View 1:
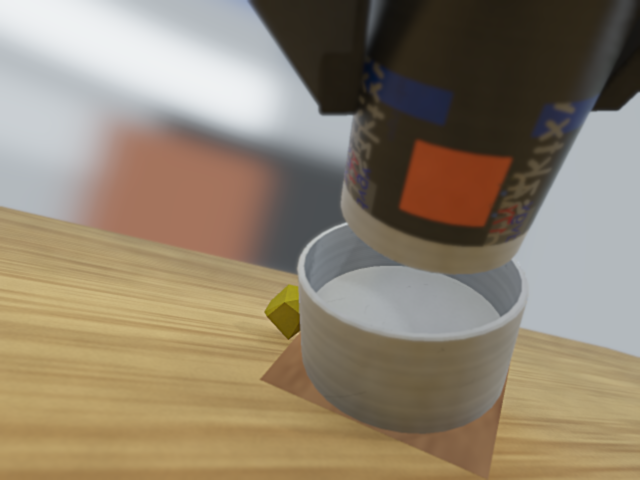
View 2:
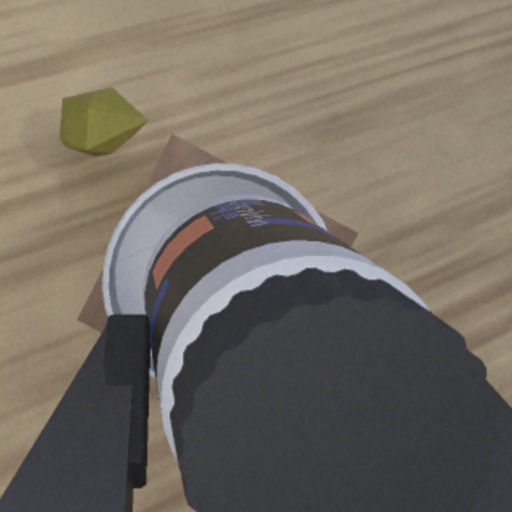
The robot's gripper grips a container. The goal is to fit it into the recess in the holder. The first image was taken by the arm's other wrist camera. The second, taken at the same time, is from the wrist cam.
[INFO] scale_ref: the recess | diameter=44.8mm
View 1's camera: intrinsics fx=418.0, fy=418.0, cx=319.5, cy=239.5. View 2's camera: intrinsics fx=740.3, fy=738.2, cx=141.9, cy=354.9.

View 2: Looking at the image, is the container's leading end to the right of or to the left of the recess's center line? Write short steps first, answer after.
Leading end at (237, 288), recess at (219, 284)
Gap along the axis ≈ 10.4 mm
Pushed straight in, it lands at (233, 284)
Its miss has a component of 14.2 px to the right
Scale that way ≈ 5.0 px/mm
Offset = 14.2 / 5.0 = 2.8 mm
Answer: Right
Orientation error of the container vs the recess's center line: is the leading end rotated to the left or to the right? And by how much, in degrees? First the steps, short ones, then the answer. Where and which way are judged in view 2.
Leading end at (237, 288)
50 mm back along its center line: (303, 393)
If it were straight, that would be at (265, 318)
The difference has a component of 41.4 px to the right
At about 8.26 px/mm, that's 41.4 / 8.26 = 5.0 mm
Its back end leans asin(5.0 / 50) = 6° that way, so its leading end points to the left
Answer: Left, 6°
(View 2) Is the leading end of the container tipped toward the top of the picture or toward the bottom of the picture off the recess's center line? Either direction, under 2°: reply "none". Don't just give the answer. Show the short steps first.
Leading end at (237, 288)
50 mm back along its center line: (303, 393)
If it were straight, that would be at (265, 318)
The difference has a component of 75.8 px toward the bottom of the picture
At about 8.06 px/mm, that's 75.8 / 8.06 = 9.4 mm
Its back end leans asin(9.4 / 50) = 11° that way, so its leading end points toward the top of the picture
Answer: Up
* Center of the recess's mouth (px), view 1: (408, 263)
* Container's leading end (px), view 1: (427, 219)
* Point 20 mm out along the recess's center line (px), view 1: (417, 174)
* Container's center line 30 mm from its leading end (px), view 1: (474, 66)
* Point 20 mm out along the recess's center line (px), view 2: (224, 291)
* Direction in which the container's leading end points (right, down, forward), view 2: [-0.04, -0.35, 0.94]
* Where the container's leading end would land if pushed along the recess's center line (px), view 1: (421, 263)
